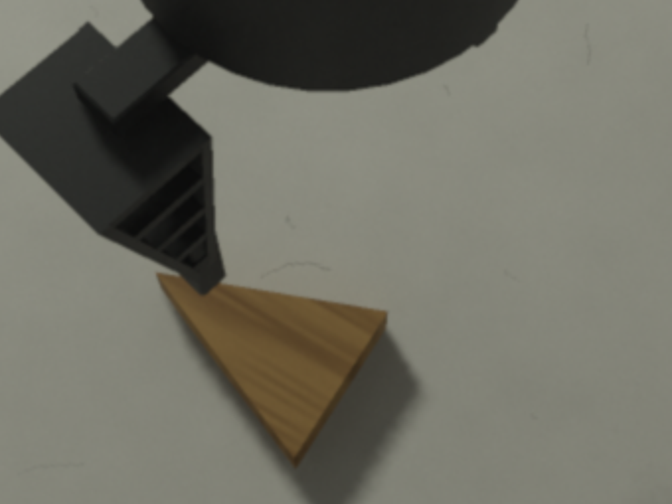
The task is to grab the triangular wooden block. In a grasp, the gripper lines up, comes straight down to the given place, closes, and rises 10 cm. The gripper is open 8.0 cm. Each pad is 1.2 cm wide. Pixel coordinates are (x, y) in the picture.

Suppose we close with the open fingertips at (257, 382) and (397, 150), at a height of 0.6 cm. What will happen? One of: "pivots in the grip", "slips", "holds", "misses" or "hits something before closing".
hits something before closing
